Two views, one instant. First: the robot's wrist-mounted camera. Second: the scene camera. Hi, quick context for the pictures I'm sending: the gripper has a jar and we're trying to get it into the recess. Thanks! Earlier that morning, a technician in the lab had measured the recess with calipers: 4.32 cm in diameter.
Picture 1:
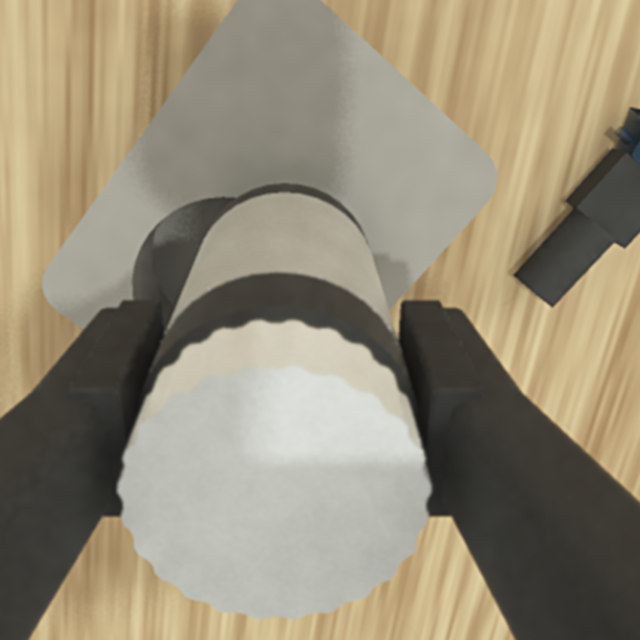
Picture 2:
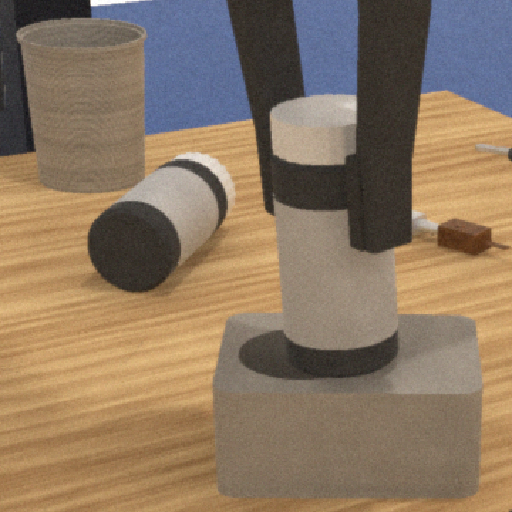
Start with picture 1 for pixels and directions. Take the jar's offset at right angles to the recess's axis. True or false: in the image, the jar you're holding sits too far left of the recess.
False
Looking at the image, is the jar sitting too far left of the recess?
No
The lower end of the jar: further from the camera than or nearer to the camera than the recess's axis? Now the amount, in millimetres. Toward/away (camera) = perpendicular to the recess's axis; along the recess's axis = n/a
8 mm nearer
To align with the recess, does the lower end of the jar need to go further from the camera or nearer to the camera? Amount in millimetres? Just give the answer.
8 mm further
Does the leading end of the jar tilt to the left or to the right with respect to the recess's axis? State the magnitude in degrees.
1 degree right
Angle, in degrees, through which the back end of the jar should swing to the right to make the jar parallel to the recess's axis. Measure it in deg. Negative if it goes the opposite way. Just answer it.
+1
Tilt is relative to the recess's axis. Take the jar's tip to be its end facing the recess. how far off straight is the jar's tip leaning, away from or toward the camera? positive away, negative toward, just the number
-3°
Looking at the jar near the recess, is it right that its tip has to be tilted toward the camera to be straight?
No
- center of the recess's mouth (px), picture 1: [227, 292]
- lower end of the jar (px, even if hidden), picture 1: [285, 265]
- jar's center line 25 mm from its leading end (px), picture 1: [283, 308]
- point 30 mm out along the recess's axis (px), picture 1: [217, 342]
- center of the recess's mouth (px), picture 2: [303, 353]
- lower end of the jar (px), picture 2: [343, 356]
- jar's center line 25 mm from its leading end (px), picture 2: [338, 286]
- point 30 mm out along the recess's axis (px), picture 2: [301, 269]
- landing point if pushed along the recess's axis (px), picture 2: [343, 360]
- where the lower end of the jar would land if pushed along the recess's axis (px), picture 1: [285, 263]
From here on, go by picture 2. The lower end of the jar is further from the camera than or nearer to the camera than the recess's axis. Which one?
nearer
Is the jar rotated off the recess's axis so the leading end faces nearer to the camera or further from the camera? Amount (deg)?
0 degrees
